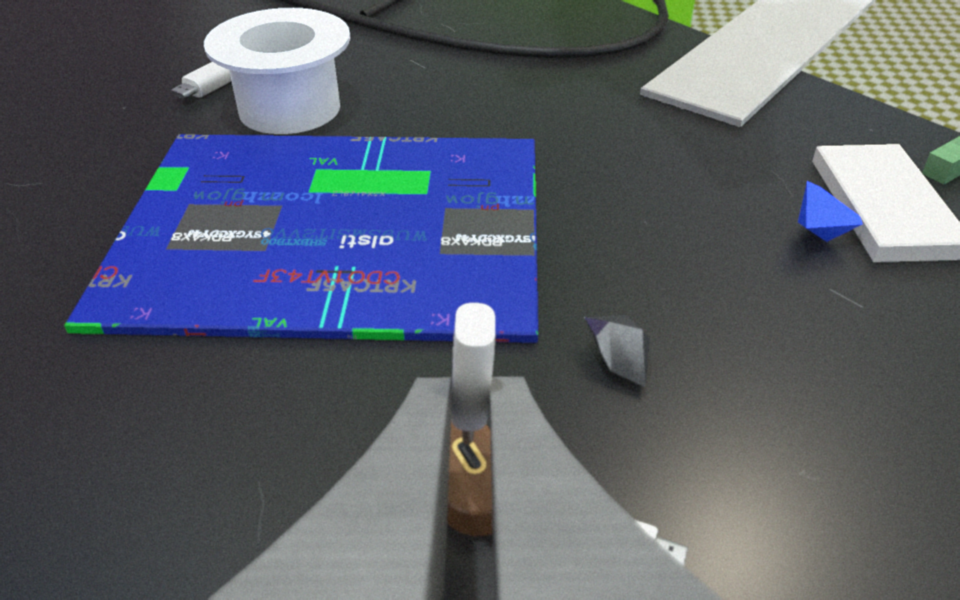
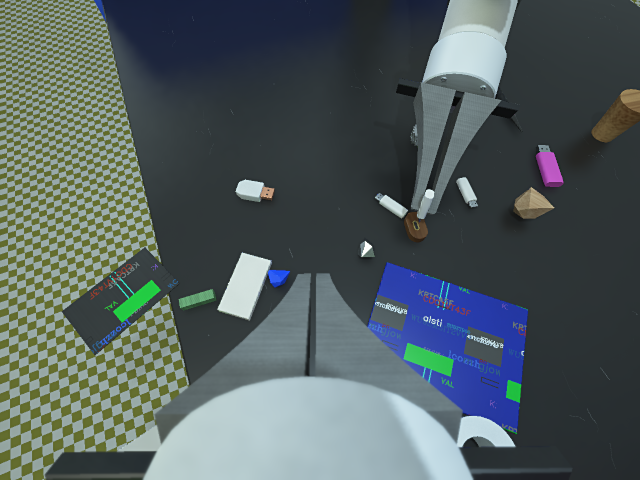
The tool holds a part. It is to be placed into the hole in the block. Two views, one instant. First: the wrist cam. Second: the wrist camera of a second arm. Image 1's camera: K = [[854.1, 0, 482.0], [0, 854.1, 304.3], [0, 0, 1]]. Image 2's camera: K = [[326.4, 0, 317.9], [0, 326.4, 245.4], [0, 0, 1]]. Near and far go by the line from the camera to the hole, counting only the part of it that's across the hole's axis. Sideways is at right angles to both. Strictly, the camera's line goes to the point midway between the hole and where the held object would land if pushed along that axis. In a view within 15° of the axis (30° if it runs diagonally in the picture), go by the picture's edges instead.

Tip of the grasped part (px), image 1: [467, 429]
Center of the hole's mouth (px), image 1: [469, 455]
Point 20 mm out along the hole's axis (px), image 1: [467, 395]
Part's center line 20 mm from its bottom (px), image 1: [471, 373]
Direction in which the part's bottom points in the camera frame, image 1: [-0.05, 0.66, 0.75]
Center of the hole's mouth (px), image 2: [416, 225]
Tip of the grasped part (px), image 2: [419, 219]
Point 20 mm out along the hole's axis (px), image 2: [422, 214]
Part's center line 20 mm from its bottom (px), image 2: [425, 205]
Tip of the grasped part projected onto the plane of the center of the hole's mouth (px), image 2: [416, 224]
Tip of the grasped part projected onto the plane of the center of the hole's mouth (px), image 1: [468, 458]
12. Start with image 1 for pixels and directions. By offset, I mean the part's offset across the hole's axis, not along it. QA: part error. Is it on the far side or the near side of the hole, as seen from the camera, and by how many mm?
Near side, 1 mm
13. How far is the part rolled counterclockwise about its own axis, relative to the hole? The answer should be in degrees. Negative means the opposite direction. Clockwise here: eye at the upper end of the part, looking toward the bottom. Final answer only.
-27
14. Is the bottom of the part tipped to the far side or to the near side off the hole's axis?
Far side
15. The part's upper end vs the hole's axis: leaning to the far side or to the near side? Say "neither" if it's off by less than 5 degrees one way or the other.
Near side
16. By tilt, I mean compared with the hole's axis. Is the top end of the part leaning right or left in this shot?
Right.
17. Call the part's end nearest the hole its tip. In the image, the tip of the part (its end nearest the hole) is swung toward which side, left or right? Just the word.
left
